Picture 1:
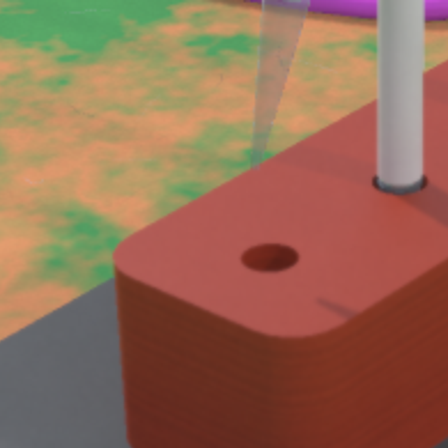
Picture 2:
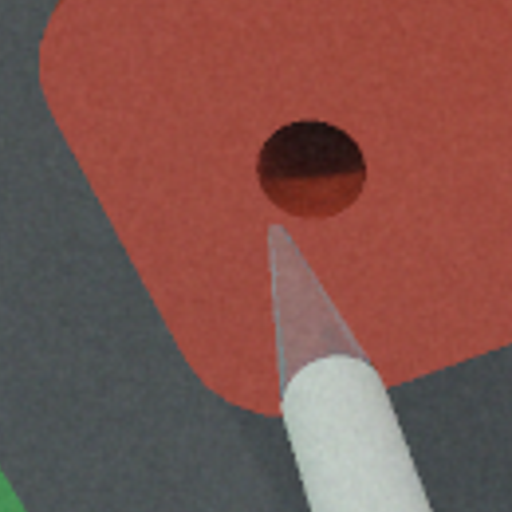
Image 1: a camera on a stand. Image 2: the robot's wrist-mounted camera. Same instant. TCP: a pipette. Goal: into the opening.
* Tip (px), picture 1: [254, 168]
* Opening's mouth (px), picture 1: [269, 257]
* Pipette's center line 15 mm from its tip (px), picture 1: [276, 52]
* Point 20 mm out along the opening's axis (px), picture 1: [265, 114]
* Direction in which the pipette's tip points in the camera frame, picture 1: [-0.17, 0.83, 0.53]
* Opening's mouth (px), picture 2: [311, 170]
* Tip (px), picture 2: [276, 232]
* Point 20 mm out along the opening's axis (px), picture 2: [283, 307]
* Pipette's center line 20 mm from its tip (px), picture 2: [325, 378]
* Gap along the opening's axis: 12.4 mm
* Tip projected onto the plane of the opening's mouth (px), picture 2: [294, 151]
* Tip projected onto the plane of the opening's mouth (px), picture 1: [257, 255]
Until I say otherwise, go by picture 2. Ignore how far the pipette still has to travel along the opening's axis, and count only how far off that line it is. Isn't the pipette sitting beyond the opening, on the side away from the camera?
No
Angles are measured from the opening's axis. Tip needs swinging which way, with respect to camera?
Toward the camera.
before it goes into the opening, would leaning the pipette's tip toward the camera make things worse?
no
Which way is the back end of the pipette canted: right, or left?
It's canted right.
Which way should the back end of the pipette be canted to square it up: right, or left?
It should be canted left.
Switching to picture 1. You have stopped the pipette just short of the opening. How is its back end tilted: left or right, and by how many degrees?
Right, 12°
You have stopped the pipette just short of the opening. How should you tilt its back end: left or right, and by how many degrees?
Left, 12°
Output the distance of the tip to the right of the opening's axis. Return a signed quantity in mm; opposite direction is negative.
-1.6
